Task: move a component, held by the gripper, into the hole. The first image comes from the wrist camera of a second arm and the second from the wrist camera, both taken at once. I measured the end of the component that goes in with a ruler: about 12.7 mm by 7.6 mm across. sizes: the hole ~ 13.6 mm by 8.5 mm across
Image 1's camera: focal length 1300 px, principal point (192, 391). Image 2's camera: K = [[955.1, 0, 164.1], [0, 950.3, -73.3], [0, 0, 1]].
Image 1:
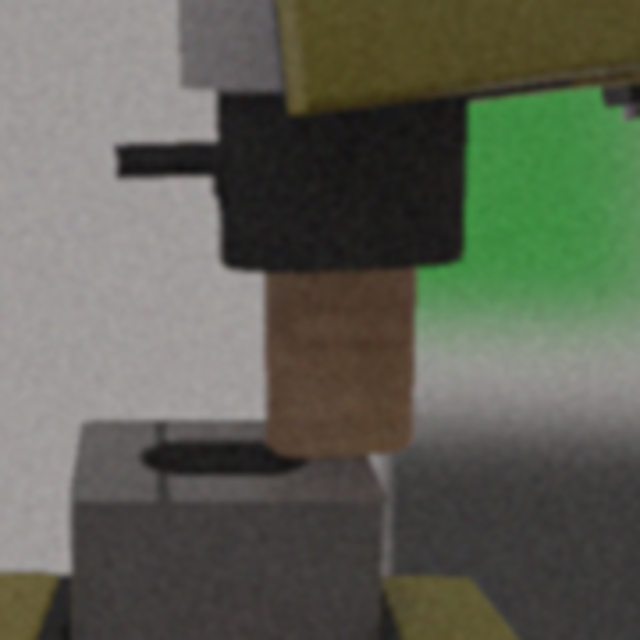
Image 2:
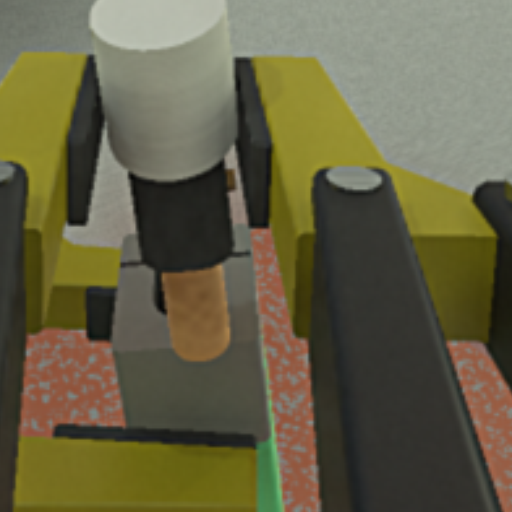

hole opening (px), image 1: (222, 457)
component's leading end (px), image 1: (339, 442)
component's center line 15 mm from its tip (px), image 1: (339, 269)
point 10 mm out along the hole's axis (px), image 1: (225, 342)
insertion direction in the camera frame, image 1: [-0.01, 0.96, 0.30]
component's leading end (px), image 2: (200, 328)
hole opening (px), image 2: (185, 282)
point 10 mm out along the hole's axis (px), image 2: (176, 223)
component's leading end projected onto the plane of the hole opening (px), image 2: (200, 332)
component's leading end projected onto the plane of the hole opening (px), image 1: (338, 448)
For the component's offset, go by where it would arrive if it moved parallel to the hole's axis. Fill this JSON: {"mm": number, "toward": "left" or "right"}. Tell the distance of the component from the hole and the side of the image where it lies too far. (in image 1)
{"mm": 10, "toward": "right"}
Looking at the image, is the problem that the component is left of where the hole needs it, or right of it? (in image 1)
It's right of it.
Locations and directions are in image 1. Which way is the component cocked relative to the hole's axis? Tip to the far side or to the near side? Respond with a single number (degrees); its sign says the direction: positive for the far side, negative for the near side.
0
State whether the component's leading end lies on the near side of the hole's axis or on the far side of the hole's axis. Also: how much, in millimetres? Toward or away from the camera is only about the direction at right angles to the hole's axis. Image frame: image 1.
3 mm to the far side
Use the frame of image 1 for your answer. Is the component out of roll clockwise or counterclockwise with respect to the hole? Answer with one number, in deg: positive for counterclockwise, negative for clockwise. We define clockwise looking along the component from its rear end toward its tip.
2
